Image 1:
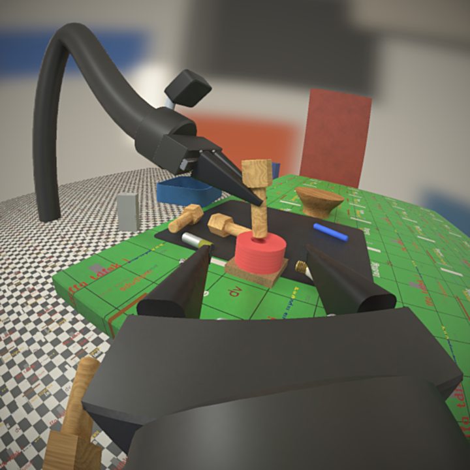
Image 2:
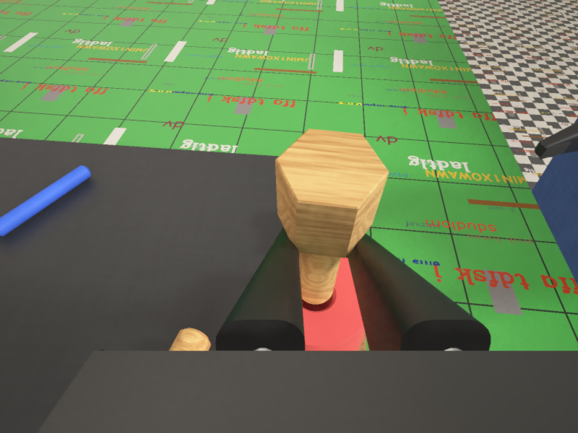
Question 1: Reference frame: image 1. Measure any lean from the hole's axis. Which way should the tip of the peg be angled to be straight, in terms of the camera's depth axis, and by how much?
Away from the camera, 2.7°
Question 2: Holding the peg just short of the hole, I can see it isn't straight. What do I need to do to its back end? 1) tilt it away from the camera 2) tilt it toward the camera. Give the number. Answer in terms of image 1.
2
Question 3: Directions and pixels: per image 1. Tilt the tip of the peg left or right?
Left
